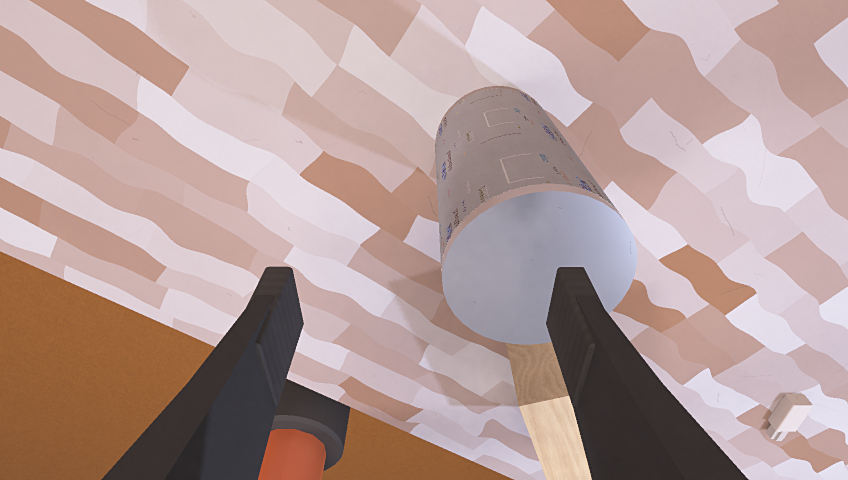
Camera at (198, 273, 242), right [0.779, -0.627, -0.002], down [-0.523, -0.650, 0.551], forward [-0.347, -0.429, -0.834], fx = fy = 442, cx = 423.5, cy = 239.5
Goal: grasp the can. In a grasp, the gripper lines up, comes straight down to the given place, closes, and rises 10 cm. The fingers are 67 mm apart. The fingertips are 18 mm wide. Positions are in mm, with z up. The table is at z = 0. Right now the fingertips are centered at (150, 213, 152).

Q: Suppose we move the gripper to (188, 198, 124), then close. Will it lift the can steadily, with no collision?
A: No.

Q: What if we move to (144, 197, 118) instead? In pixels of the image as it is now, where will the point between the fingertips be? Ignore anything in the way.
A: (439, 266)
